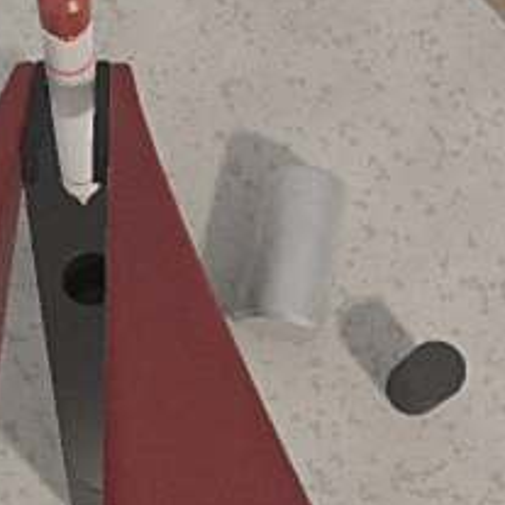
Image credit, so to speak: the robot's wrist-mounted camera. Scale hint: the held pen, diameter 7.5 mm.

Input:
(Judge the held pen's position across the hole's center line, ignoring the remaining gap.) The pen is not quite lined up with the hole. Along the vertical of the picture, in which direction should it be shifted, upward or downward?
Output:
Downward
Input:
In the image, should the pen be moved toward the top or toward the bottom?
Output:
Bottom
